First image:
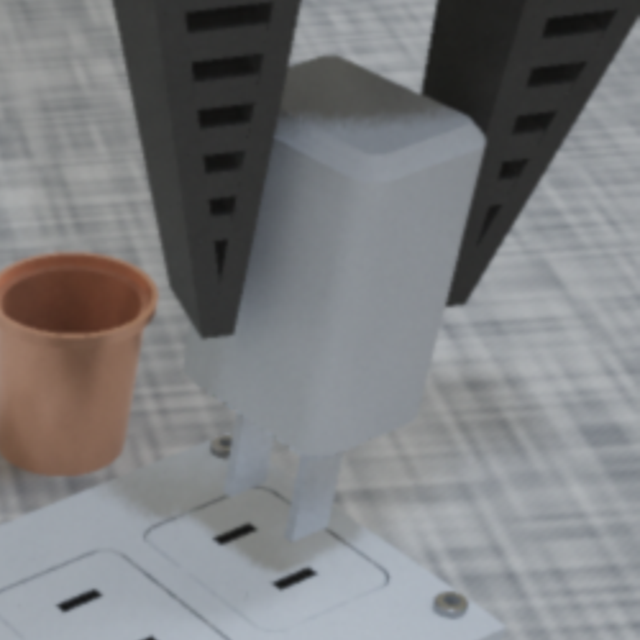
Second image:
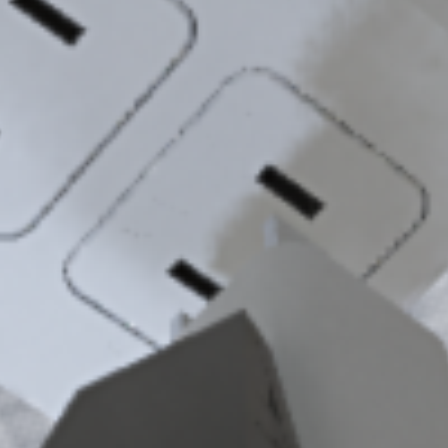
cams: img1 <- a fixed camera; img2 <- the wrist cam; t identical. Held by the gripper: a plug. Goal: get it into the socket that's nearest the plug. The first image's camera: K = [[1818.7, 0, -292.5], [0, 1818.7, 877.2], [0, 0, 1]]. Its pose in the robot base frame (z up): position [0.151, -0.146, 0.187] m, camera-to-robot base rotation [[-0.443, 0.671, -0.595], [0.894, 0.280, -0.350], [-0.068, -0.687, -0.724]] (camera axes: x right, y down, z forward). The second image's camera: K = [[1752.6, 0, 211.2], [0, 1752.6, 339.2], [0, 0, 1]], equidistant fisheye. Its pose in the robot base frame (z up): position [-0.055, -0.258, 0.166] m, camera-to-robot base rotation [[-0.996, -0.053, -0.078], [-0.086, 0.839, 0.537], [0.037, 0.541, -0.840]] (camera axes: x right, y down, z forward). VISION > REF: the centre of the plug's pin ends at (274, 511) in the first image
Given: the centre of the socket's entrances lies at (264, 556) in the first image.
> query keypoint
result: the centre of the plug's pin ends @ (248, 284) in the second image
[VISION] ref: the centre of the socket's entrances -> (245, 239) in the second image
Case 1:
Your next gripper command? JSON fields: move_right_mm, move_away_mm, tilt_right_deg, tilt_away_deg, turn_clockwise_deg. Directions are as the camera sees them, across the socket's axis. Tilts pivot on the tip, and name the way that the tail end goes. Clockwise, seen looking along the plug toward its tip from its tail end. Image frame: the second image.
{"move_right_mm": 0.2, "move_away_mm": -0.2, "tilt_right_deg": 0, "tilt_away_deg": 0, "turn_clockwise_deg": 0}
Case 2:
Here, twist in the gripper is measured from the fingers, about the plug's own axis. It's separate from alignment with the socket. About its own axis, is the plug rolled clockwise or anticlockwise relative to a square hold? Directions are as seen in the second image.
Anticlockwise
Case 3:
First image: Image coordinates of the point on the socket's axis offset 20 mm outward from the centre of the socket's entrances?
(287, 435)
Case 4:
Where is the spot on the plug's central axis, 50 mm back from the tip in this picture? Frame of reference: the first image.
(340, 165)
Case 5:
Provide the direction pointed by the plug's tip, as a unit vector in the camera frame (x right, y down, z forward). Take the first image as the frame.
[0.07, 0.69, 0.73]
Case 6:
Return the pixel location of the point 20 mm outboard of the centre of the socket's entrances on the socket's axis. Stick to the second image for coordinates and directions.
(258, 358)
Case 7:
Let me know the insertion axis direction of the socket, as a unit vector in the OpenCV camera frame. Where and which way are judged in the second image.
[-0.04, -0.54, 0.84]
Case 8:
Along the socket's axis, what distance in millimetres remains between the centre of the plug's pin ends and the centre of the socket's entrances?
7.8 mm
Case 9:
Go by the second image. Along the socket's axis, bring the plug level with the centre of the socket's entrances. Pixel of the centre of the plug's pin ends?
(243, 241)
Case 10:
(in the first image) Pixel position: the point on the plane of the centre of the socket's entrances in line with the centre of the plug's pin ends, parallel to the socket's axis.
(265, 557)
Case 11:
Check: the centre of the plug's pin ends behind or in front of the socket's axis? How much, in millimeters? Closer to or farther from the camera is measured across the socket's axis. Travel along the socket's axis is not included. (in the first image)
In front, 0.2 mm
